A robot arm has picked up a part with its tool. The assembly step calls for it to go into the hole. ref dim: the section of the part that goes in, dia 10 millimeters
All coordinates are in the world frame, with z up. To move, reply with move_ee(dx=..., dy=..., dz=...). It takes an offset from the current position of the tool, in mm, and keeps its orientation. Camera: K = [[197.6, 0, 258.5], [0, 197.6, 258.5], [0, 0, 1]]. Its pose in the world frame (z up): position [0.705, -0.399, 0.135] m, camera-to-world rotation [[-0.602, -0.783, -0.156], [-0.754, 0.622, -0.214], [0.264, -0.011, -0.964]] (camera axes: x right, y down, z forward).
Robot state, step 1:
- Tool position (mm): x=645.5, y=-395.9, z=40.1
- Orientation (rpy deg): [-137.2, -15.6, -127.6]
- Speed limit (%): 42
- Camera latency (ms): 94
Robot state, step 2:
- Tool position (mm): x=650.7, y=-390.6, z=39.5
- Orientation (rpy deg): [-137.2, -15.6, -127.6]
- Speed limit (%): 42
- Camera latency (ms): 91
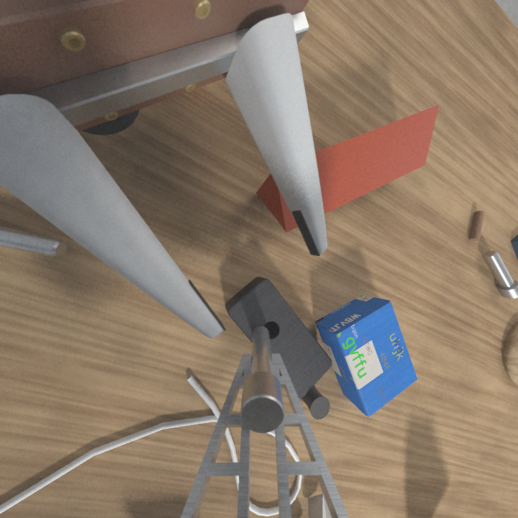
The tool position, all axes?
x=650.7, y=-390.6, z=39.5

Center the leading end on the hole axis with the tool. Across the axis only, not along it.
move_ee(dx=-4.1, dy=-5.8, dz=0.0)

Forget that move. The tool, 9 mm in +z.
move_ee(dx=0.0, dy=0.0, dz=9.0)
